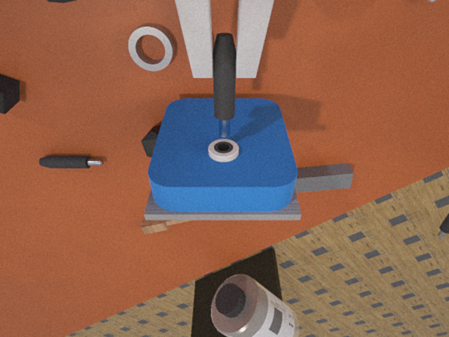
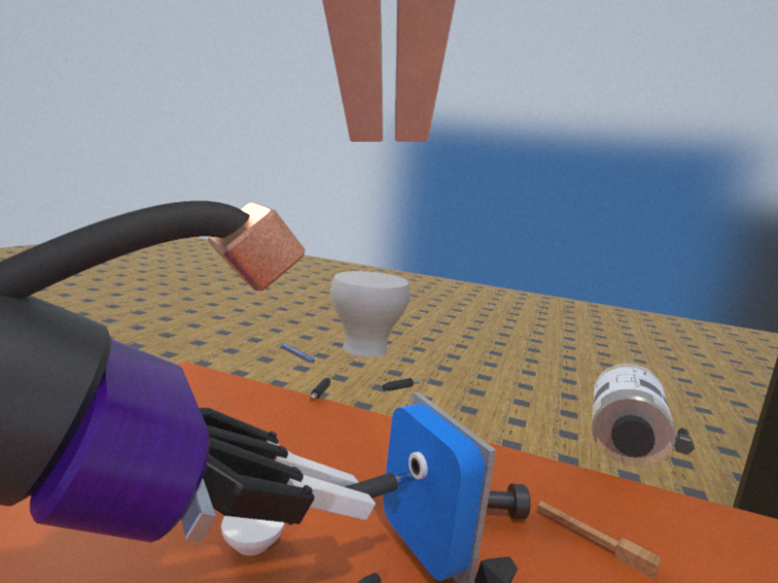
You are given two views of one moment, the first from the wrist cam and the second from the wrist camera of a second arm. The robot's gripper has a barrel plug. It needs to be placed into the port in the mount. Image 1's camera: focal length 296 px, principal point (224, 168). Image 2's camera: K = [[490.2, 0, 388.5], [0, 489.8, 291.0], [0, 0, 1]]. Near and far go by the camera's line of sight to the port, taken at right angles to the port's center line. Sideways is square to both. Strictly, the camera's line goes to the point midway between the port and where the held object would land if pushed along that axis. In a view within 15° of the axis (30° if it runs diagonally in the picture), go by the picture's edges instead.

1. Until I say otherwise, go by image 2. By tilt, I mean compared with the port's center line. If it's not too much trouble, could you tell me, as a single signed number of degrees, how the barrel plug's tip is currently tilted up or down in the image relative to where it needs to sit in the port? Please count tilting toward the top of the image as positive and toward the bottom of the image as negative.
+2.1°

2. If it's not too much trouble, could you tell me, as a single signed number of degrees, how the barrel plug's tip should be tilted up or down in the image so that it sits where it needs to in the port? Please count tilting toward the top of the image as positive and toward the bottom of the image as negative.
-2.1°

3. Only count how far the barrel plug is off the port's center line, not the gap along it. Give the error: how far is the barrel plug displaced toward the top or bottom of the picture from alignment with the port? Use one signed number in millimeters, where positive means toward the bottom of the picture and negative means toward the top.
+4.3 mm

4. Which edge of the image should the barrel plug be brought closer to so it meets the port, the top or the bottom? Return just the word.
top

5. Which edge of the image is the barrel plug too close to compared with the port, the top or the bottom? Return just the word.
bottom

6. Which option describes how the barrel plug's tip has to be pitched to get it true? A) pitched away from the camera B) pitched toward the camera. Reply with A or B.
A

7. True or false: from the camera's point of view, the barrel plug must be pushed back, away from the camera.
False
